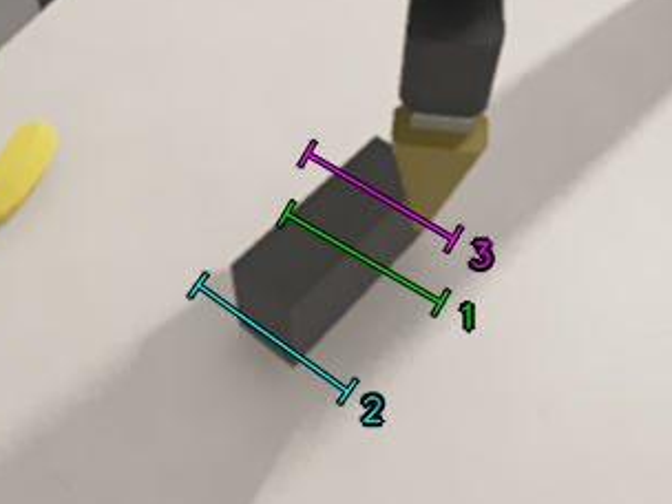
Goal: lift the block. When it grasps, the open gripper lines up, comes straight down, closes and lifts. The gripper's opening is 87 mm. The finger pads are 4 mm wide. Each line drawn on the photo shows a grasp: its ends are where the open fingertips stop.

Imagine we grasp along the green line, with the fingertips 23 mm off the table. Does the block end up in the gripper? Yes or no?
Yes
